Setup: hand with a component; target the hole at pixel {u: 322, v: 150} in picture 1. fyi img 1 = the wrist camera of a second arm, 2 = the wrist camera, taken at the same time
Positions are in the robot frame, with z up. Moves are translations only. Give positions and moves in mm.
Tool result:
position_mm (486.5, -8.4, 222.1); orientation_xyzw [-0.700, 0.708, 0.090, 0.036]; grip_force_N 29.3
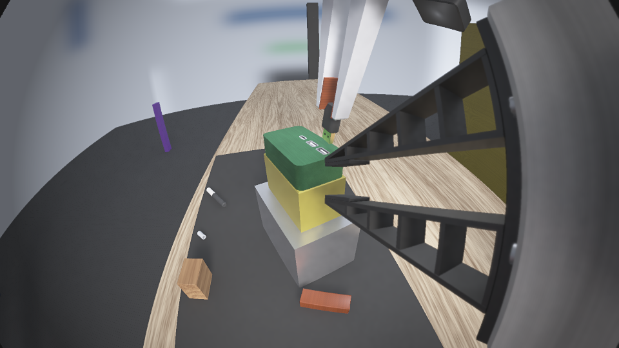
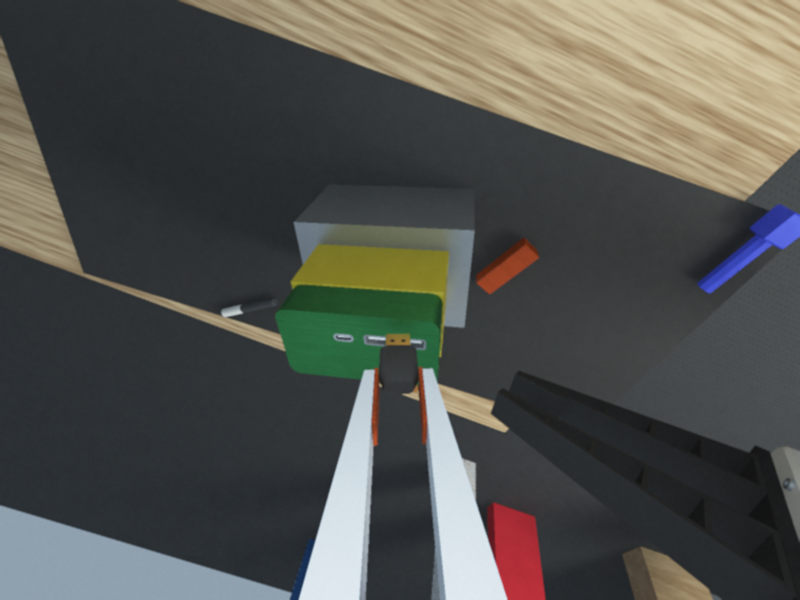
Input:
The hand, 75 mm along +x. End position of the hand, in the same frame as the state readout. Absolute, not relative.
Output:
(561.5, -8.4, 222.1)
